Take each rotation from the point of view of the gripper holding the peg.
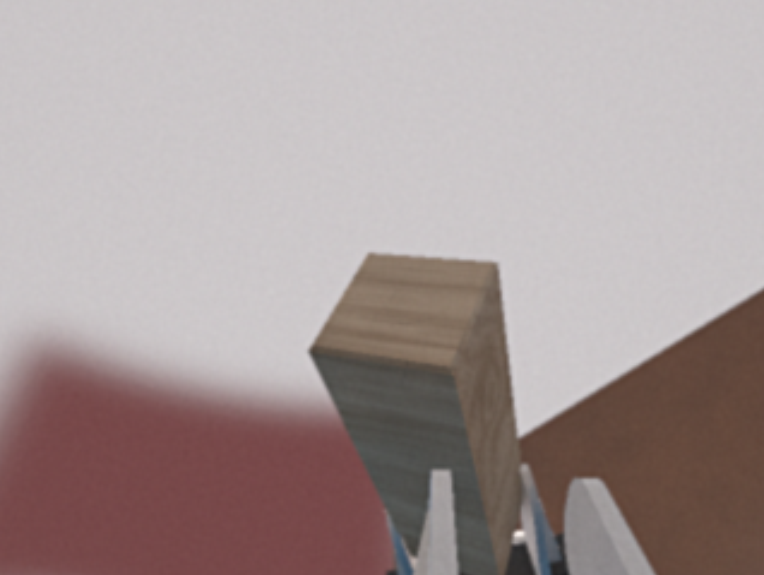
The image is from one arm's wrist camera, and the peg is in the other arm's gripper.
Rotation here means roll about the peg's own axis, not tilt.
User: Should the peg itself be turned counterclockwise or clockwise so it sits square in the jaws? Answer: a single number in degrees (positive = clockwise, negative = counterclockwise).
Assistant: 29
